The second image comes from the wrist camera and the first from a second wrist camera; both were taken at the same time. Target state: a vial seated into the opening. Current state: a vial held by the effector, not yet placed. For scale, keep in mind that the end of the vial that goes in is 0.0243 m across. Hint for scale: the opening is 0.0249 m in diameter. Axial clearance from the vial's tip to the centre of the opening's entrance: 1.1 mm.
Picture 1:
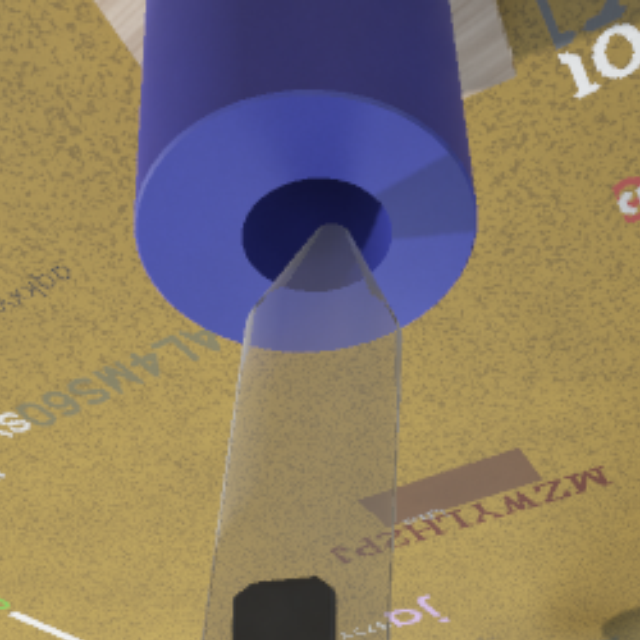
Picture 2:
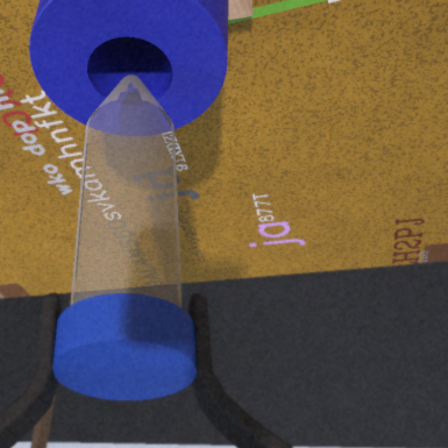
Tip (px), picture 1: [332, 238]
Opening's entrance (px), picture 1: [317, 238]
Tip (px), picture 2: [131, 83]
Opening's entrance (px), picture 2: [129, 73]
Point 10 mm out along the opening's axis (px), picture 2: [126, 98]
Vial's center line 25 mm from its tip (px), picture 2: [129, 143]
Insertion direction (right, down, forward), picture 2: [0.10, -0.88, 0.47]
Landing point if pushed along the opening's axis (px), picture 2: [131, 81]
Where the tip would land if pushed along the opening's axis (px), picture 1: [332, 233]
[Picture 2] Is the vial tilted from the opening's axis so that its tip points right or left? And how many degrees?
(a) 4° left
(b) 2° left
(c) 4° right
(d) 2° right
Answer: a
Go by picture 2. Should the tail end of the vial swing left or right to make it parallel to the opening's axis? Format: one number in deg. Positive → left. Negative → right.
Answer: 4
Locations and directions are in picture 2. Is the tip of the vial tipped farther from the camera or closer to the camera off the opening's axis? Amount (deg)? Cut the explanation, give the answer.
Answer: 6° farther
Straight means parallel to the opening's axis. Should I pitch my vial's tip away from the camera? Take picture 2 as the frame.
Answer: No.
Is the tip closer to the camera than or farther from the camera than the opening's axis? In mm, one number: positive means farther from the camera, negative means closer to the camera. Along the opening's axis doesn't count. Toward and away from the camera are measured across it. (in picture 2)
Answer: 2.6
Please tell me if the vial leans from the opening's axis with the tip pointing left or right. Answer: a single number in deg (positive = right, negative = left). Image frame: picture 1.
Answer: 6
